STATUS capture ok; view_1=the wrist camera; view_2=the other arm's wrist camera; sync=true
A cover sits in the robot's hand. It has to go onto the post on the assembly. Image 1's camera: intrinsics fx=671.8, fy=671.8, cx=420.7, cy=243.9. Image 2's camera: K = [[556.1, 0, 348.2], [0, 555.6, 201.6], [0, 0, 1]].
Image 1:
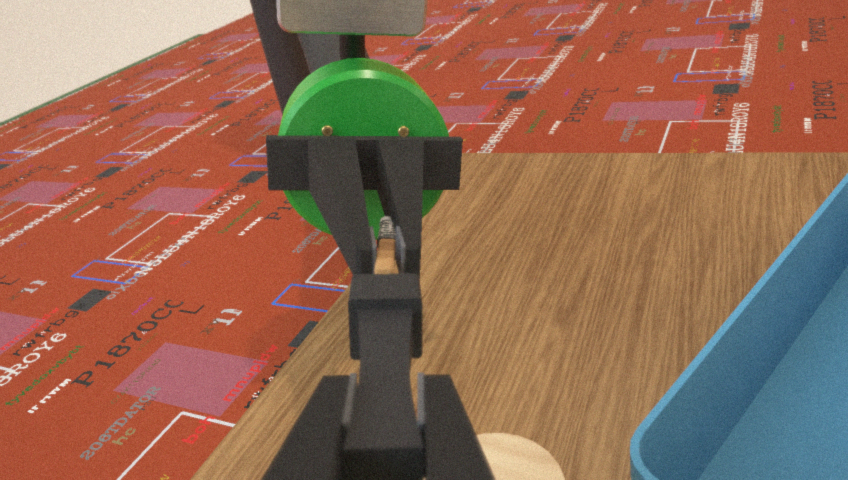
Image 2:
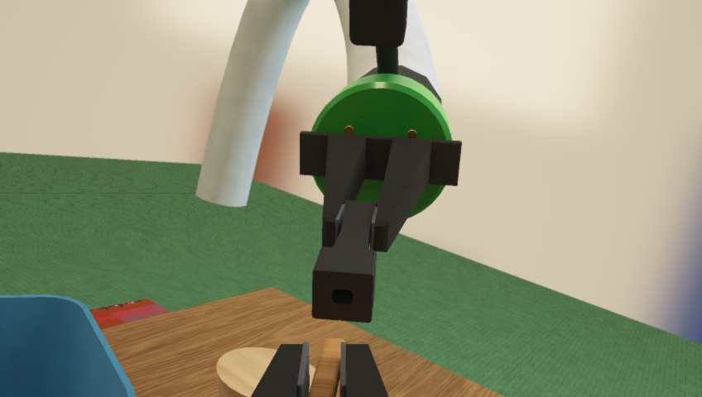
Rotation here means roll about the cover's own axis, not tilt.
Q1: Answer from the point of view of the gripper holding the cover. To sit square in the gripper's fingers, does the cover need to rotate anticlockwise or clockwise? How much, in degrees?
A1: 0°
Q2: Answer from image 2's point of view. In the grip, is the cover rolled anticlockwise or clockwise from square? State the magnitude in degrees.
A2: 0°
